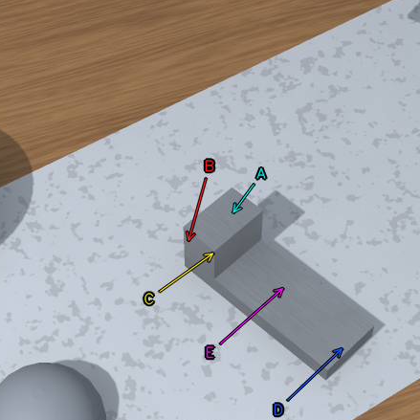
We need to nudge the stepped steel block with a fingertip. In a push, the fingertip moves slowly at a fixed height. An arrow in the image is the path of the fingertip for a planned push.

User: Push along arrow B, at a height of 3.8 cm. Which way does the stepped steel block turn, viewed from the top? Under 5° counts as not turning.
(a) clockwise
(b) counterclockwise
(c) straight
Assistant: b
